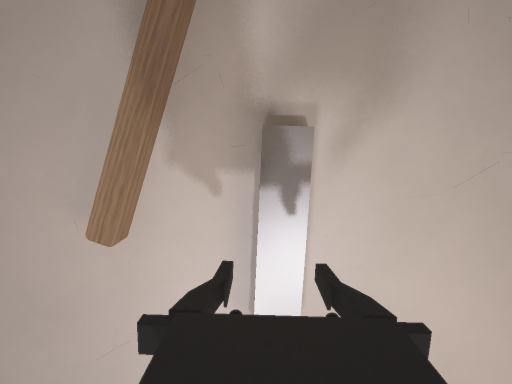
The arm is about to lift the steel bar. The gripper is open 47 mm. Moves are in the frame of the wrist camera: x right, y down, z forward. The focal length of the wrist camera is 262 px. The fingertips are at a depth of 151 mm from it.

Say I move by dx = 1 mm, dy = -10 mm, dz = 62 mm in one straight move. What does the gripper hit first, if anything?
The steel bar

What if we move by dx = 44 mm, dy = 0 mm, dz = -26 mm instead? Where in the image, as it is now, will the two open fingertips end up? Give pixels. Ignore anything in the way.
[321, 285] and [420, 288]

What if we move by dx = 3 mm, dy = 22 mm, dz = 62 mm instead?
[242, 274] and [300, 276]

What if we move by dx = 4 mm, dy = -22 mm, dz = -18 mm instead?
[238, 236] and [331, 238]

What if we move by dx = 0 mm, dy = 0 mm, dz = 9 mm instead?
[234, 265] and [311, 267]

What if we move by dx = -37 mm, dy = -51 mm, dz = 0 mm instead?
[169, 180] and [251, 182]
